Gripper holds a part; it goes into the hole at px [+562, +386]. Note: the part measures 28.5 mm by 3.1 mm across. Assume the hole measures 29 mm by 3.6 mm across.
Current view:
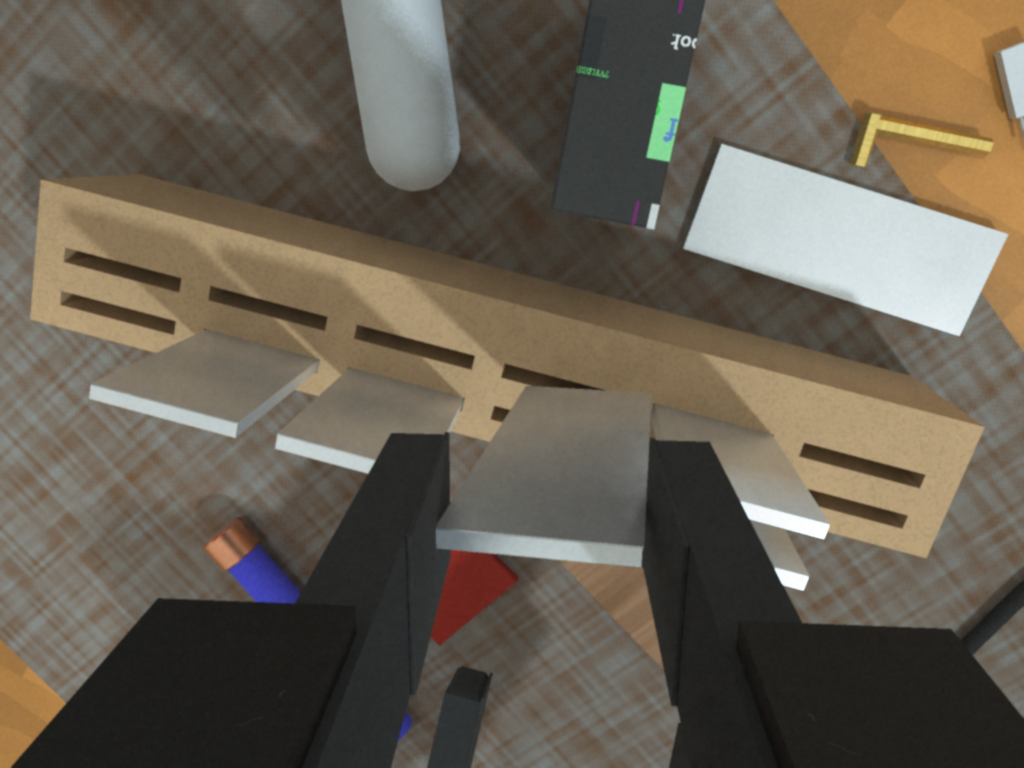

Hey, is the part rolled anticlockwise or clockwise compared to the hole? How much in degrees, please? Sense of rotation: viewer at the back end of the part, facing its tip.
anticlockwise, 13°

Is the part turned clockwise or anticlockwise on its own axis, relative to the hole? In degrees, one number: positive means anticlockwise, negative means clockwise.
+13

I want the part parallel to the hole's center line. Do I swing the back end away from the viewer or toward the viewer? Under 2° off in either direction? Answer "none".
none

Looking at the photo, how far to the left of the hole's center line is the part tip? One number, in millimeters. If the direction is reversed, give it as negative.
-6.0

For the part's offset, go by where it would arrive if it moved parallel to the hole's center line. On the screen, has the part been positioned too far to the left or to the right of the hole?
It has been positioned too far to the right.

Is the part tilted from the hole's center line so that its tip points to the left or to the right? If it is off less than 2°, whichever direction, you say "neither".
right

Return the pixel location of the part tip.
(587, 395)

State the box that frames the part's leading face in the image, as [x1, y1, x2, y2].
[525, 385, 651, 406]

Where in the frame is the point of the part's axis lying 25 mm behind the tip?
(576, 429)

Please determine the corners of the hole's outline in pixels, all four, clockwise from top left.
(504, 363), (624, 395), (619, 409), (500, 377)

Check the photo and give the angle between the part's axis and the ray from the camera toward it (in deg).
16°

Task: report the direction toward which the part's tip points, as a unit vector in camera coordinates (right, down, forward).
[0.18, -0.24, 0.95]

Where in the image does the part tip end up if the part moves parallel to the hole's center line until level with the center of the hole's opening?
(587, 388)

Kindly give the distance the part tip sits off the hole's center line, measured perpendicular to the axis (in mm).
6.0 mm
